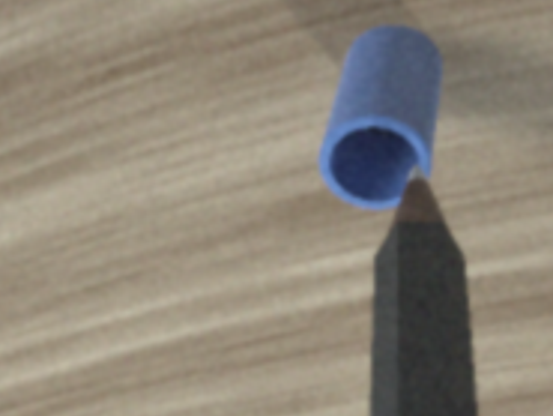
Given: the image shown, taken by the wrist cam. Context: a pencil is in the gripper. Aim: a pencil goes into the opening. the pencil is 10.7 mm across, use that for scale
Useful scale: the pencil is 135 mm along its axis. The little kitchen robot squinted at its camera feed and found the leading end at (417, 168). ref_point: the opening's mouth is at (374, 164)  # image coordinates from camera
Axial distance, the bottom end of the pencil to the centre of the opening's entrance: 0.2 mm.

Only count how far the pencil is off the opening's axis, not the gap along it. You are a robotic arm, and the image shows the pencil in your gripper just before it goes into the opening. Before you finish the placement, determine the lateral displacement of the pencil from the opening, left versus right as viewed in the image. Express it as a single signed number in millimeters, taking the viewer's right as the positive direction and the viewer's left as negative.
+5.7 mm
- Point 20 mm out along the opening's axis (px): (360, 242)
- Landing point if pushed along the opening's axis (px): (417, 167)
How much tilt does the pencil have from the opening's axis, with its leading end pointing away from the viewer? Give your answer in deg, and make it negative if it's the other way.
4
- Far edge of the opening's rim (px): (369, 201)
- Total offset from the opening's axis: 5.7 mm
